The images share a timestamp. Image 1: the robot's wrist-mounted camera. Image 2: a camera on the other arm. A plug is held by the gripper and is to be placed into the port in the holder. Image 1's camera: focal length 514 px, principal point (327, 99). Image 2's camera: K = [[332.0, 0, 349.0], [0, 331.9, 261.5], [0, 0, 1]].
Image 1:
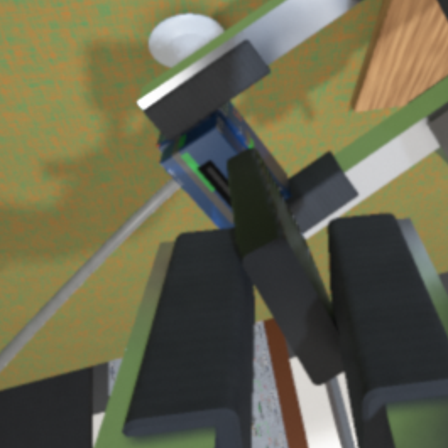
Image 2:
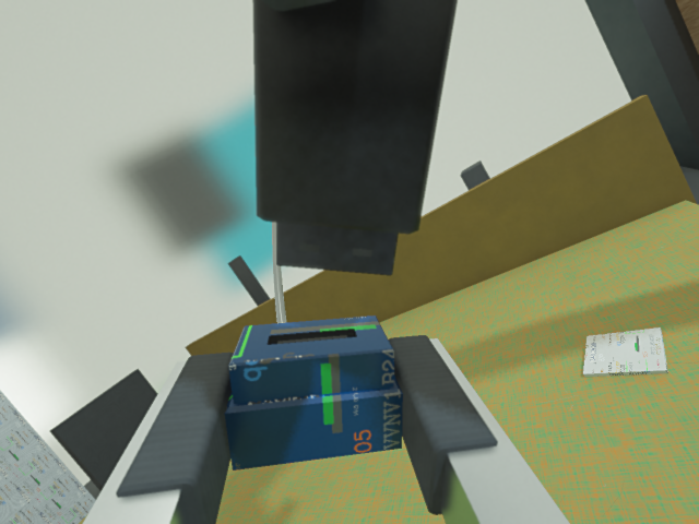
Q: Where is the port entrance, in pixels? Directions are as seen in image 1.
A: (226, 190)

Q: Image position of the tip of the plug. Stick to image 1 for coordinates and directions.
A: (262, 188)

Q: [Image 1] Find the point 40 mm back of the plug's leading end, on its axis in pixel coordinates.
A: (292, 286)

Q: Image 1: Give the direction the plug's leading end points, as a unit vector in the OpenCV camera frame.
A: [-0.23, -0.20, 0.95]

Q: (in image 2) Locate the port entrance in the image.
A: (312, 336)

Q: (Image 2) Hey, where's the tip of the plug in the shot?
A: (335, 266)

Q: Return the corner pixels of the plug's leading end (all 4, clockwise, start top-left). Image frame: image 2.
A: (281, 257), (390, 266), (392, 276), (275, 266)

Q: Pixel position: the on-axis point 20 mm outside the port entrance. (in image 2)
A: (307, 248)

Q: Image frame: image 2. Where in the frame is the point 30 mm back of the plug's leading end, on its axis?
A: (350, 64)

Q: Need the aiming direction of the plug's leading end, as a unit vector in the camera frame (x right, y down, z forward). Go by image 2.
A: [-0.09, 0.93, 0.37]

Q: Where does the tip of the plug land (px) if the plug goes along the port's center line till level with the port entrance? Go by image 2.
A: (339, 368)

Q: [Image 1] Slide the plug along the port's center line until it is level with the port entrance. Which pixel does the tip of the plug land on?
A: (259, 150)

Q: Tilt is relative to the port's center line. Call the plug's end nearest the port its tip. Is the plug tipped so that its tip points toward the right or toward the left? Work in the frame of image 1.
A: Its tip points toward the left.

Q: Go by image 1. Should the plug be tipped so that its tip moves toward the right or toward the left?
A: Its tip should move toward the right.

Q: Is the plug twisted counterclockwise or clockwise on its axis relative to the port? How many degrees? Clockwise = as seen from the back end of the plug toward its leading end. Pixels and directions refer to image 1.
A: clockwise, 9°

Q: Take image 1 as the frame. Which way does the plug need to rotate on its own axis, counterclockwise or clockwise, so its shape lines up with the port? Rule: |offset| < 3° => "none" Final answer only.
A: counterclockwise

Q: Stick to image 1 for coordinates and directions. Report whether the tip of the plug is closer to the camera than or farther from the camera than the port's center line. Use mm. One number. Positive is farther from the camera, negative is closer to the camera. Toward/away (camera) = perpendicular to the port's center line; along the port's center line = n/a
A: -11.3

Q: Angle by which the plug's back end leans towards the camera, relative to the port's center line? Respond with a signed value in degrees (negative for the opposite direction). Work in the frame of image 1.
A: +9

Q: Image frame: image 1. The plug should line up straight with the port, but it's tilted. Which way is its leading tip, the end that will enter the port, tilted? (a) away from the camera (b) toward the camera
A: a

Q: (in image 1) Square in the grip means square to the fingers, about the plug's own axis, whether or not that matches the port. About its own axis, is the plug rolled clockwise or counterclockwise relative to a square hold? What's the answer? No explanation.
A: counterclockwise

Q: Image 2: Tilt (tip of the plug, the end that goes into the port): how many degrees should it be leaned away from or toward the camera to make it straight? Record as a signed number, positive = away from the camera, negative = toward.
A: -8°
